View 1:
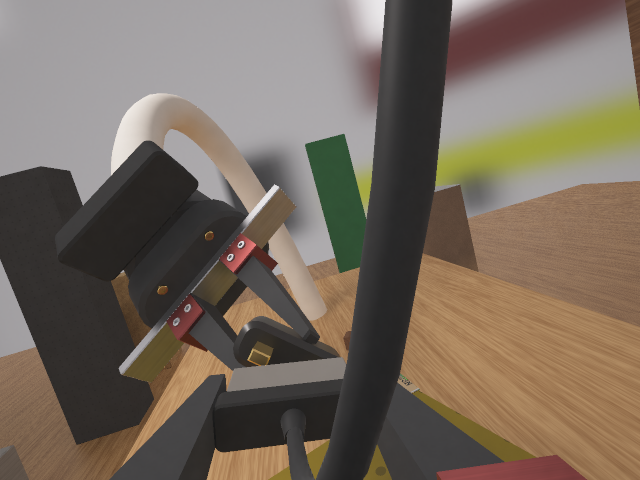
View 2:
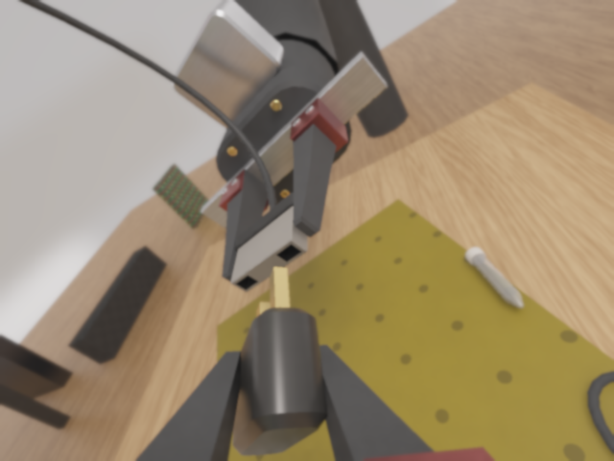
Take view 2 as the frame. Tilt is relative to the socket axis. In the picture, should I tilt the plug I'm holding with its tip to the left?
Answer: No
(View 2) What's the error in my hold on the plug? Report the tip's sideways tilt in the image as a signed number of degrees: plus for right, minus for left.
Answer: -7°
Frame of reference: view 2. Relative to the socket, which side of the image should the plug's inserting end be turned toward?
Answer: Right
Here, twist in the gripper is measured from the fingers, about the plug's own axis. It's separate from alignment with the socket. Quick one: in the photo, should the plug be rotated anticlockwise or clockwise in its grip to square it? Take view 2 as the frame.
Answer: It should be rotated anticlockwise in its grip.
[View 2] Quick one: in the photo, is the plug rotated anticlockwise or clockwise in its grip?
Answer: It's rotated clockwise in its grip.
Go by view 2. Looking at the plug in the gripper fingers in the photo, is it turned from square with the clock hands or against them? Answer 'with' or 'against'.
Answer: with
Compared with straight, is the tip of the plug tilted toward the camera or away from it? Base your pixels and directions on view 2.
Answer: The tip is tilted 7° toward the camera.
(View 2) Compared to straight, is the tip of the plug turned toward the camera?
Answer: Yes
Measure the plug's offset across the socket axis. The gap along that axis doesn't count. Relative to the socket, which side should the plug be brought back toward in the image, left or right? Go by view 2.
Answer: Left
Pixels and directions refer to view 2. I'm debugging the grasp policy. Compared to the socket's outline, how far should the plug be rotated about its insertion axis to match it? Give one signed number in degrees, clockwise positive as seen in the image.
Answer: 29°
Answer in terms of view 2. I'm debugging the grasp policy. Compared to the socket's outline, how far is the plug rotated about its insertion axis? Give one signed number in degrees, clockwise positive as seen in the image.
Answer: -29°
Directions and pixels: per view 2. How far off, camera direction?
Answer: 2 mm too far from the camera.
